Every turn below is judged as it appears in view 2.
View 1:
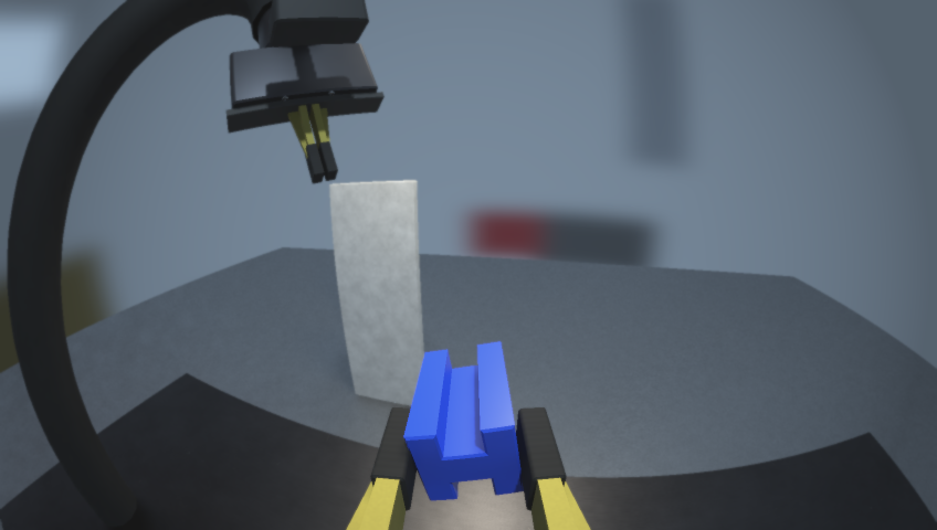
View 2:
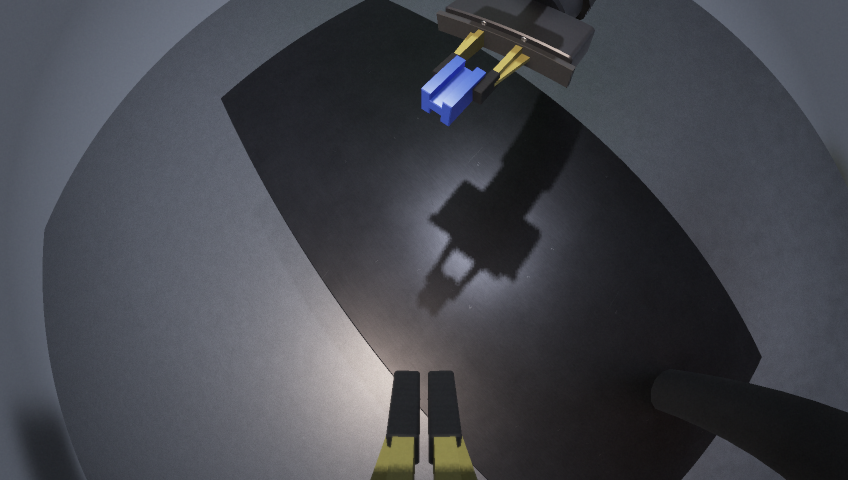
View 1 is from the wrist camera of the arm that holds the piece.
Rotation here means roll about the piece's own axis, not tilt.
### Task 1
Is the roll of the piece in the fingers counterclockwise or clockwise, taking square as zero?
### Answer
Clockwise

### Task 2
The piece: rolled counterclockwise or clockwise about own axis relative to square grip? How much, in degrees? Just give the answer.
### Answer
10° clockwise
